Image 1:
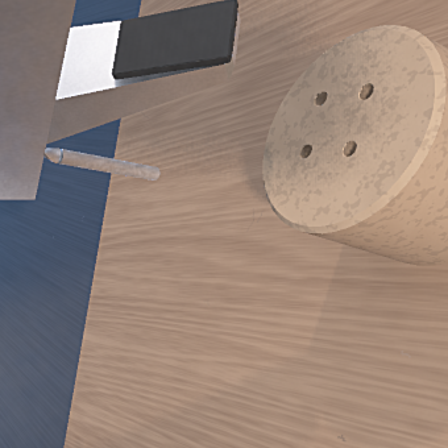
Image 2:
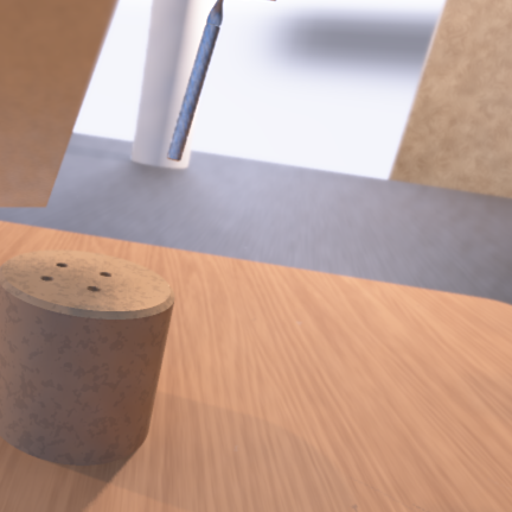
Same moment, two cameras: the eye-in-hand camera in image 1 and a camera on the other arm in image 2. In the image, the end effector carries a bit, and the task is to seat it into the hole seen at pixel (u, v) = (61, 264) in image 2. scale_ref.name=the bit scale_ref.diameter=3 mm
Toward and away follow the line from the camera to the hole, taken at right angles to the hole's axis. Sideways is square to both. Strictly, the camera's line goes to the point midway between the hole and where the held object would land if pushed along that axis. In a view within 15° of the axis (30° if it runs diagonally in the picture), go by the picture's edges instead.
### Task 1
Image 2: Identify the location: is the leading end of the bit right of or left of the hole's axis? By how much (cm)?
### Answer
2.18 cm right
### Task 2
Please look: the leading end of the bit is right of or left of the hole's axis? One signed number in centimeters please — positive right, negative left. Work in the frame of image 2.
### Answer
2.18
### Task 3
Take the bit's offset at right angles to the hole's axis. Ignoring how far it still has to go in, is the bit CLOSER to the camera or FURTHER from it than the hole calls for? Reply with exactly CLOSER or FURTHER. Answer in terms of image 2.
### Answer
CLOSER
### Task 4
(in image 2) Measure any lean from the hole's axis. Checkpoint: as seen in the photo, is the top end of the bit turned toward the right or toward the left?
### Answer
right
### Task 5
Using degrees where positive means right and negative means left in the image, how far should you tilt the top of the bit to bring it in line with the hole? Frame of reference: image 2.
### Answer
-6.4°
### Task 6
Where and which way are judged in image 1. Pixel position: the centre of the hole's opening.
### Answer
(366, 91)
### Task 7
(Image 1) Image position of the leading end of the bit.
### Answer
(156, 174)
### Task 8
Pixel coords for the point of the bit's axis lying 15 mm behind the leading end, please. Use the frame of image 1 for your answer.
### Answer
(101, 163)
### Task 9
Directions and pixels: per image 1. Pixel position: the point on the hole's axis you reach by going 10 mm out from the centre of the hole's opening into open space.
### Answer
(334, 77)
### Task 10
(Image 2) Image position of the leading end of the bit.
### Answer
(173, 160)
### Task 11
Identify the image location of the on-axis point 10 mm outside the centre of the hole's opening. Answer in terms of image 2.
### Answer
(66, 229)
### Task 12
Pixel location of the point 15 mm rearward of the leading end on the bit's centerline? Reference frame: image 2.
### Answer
(195, 83)
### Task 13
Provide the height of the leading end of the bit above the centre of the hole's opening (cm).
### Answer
3.40
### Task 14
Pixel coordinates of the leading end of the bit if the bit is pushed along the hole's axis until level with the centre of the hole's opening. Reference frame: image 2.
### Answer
(145, 313)
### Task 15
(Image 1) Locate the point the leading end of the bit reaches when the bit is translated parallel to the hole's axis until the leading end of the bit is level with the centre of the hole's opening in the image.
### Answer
(265, 208)
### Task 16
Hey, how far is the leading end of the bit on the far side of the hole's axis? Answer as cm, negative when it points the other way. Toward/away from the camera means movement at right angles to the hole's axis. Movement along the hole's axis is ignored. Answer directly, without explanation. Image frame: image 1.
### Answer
1.16
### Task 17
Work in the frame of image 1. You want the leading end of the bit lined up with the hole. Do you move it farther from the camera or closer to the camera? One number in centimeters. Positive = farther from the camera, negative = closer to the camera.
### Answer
-1.16
